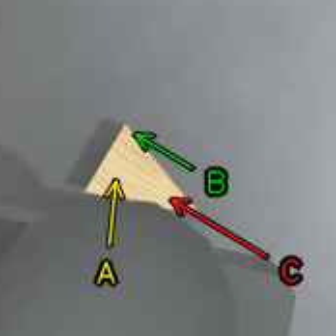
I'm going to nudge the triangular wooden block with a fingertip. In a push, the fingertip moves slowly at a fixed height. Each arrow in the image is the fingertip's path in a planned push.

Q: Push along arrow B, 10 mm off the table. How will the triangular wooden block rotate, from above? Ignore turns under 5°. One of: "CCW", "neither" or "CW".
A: CCW
